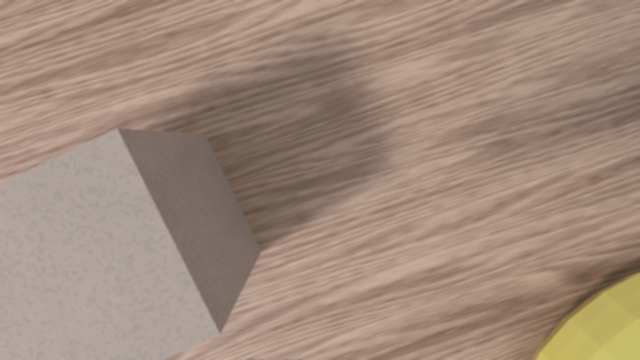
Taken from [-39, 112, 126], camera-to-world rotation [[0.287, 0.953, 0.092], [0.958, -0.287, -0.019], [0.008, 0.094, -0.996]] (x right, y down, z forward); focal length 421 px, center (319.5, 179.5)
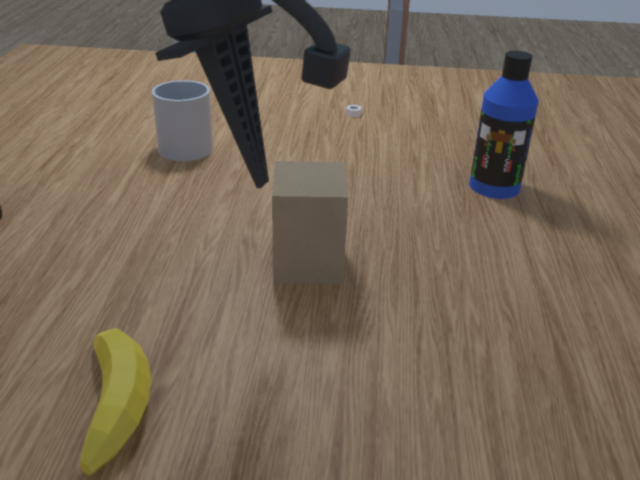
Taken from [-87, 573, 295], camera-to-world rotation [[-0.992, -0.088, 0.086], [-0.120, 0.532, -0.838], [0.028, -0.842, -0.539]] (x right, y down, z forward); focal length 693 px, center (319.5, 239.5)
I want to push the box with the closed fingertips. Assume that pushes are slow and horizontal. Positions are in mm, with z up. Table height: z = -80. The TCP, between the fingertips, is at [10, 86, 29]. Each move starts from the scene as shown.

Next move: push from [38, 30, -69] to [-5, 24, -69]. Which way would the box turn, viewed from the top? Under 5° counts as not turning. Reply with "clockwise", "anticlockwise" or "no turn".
clockwise

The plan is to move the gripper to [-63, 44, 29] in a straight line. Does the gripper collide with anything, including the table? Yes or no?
No

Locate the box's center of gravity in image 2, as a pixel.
[309, 221]

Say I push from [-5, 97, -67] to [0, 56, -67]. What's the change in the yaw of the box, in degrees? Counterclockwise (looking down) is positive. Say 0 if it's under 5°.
-32

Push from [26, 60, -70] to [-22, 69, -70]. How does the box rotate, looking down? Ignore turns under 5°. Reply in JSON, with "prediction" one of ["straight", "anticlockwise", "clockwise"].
{"prediction": "anticlockwise"}

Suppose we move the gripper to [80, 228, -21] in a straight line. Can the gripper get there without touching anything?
Yes.
